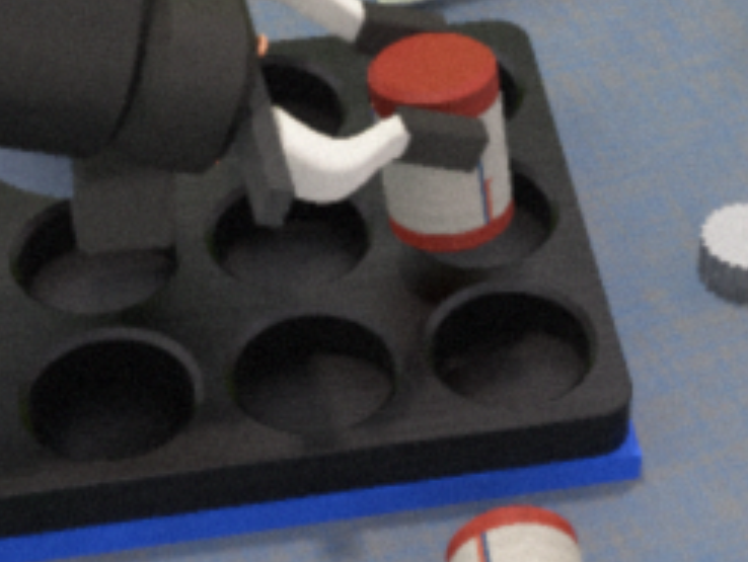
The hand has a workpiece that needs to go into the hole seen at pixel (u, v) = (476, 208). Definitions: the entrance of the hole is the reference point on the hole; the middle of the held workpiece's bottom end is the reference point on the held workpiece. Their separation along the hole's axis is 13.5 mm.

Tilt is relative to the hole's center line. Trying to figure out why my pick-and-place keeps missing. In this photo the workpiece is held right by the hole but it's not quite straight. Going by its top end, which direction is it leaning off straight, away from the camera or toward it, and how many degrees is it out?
Away from the camera, 9°
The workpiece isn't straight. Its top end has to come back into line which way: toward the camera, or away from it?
toward
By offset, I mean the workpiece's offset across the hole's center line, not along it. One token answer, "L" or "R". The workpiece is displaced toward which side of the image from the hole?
L
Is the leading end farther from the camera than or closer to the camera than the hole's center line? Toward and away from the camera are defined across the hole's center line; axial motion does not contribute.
Closer
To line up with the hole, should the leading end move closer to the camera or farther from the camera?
Farther
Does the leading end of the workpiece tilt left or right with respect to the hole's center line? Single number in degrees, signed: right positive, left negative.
6
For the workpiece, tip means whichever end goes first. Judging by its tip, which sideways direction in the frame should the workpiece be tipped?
Left
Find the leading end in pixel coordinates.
(452, 221)
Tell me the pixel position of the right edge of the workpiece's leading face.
(505, 216)
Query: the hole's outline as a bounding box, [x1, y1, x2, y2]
[400, 157, 552, 261]
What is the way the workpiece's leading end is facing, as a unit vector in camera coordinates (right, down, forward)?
[0.05, 0.79, 0.61]
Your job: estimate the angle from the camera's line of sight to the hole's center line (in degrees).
46
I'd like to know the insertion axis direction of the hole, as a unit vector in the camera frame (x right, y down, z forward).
[-0.06, 0.69, 0.72]
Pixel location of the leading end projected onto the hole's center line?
(476, 171)
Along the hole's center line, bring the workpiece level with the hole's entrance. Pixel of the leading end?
(452, 258)
